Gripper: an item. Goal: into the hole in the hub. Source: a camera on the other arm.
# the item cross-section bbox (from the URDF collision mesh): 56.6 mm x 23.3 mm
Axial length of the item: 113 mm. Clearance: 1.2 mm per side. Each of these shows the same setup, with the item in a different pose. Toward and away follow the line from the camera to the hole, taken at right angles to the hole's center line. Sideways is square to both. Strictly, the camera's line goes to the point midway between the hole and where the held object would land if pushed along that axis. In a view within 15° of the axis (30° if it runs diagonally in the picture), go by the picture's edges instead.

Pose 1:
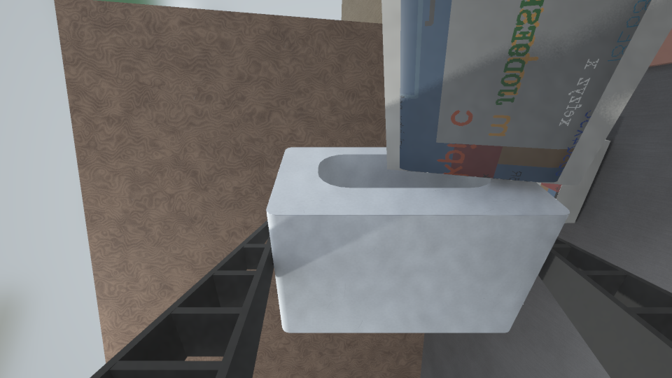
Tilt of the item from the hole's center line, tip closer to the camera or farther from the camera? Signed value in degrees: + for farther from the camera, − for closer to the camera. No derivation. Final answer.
16

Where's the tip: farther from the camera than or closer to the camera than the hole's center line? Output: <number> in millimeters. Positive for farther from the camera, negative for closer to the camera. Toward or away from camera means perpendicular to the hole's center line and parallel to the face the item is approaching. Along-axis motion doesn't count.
8.9

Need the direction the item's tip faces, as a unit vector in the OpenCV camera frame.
[0.16, 0.69, 0.70]

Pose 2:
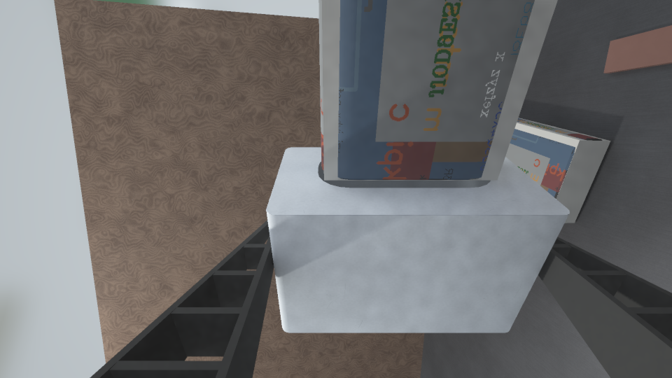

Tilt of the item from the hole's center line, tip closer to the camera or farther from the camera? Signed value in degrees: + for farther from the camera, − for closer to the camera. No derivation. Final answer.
0

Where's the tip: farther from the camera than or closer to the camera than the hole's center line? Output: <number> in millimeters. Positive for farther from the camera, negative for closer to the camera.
0.0

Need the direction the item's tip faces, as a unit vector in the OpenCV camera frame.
[0.00, 0.85, 0.52]

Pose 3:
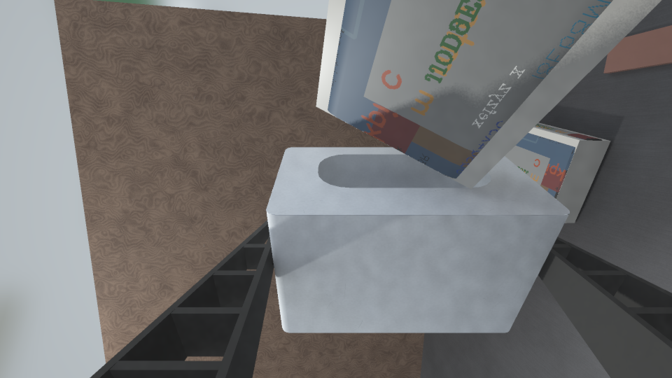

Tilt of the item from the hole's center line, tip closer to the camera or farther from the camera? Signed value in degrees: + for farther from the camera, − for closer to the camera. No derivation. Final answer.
25

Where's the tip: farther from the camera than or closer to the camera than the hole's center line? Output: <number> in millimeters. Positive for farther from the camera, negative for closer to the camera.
2.5

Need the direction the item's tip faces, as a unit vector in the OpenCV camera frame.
[-0.13, 0.52, 0.85]

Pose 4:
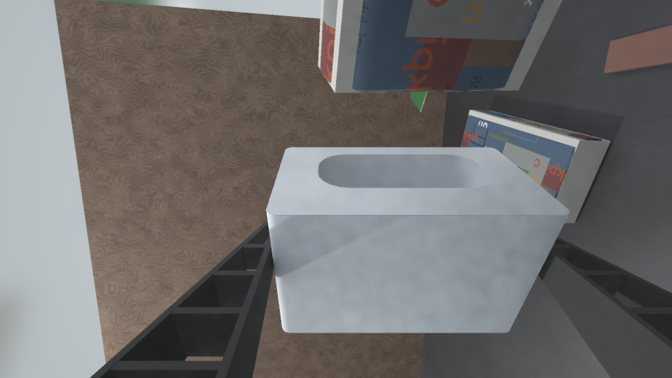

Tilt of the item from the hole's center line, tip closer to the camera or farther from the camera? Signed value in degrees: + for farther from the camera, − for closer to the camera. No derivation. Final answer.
7

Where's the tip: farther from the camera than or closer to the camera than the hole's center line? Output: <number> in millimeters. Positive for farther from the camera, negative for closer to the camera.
-0.7

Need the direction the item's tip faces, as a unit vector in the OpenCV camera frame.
[-0.08, 0.77, 0.64]

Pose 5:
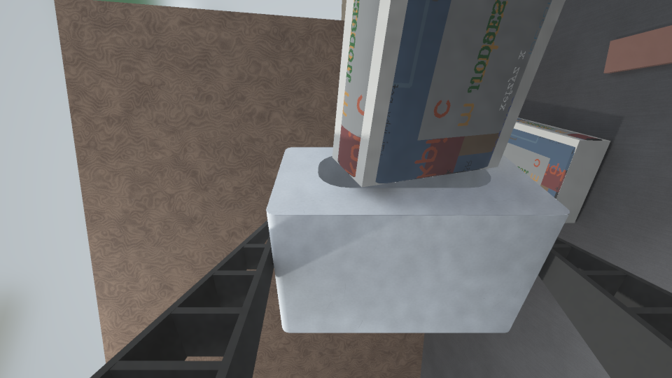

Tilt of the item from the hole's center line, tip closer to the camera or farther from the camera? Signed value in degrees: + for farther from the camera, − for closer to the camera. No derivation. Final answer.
-2

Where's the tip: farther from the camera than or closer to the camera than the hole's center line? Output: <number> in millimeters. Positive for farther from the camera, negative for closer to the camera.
1.5

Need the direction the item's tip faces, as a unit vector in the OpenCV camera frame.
[-0.08, 0.86, 0.51]

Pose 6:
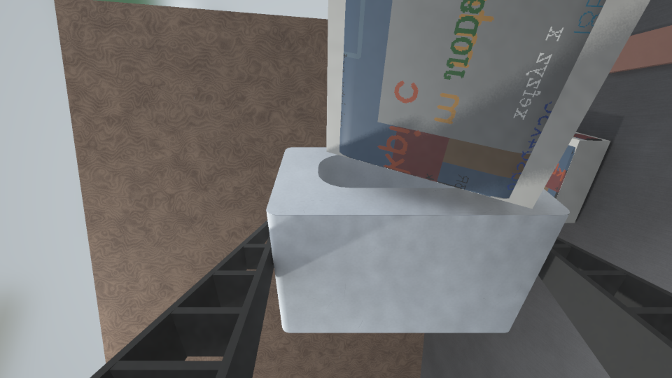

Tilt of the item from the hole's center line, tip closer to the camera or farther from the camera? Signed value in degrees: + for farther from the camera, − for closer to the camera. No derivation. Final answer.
5

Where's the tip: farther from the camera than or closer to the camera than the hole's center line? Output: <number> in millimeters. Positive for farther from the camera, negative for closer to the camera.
-12.0

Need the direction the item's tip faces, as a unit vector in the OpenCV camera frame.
[-0.02, 0.79, 0.61]

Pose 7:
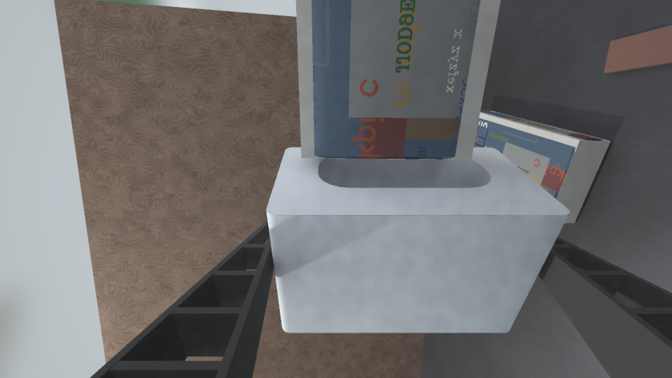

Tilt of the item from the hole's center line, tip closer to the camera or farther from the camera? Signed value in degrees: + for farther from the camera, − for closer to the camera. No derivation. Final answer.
-9

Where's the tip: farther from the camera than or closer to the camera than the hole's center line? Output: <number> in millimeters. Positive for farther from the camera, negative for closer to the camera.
4.1

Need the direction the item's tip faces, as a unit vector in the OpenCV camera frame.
[0.00, 0.93, 0.37]

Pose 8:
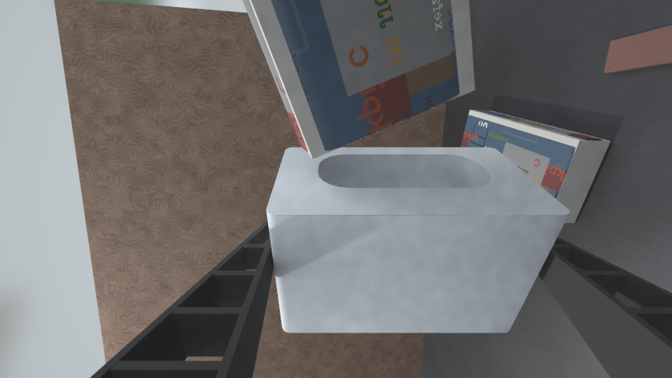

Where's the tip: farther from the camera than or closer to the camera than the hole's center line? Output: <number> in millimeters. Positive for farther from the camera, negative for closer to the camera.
2.7

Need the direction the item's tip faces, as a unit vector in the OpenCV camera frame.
[0.31, 0.81, 0.50]
